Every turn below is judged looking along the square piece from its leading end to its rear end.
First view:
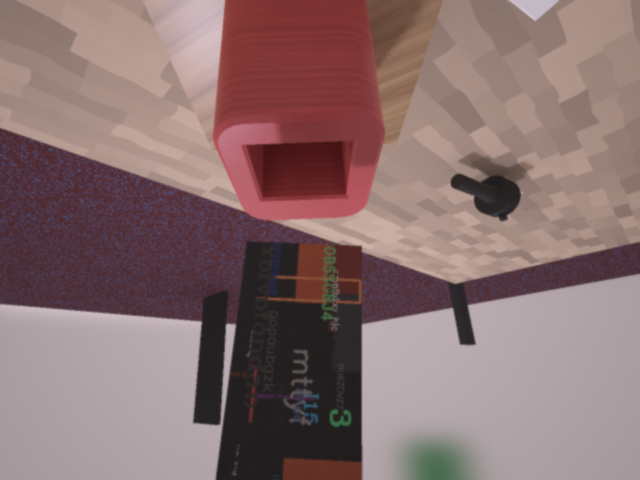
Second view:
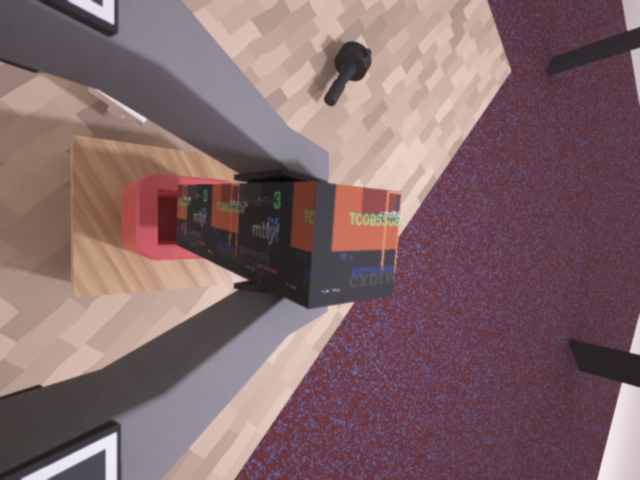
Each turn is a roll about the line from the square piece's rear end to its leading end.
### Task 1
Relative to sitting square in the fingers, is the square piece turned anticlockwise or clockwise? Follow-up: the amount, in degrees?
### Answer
0.0 degrees
